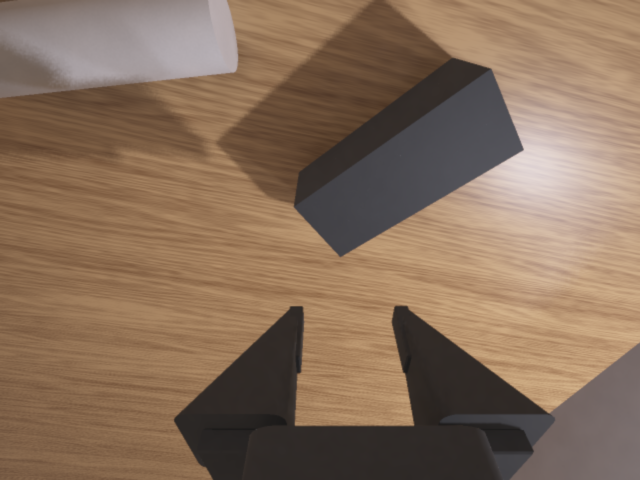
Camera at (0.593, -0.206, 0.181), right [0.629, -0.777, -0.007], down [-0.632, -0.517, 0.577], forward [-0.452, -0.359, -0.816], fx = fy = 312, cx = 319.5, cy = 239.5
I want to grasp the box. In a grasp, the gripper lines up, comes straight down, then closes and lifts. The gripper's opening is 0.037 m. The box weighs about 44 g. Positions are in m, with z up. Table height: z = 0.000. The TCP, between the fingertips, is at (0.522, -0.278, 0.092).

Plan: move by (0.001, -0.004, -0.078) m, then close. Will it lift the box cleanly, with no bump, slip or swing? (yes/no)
no

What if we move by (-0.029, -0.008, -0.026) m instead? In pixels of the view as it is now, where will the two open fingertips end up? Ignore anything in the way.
(285, 311) and (353, 311)

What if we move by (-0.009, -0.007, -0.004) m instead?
(305, 323) and (387, 323)

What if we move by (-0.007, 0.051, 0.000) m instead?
(182, 265) and (282, 264)

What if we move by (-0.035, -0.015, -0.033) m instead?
(290, 312) and (355, 312)
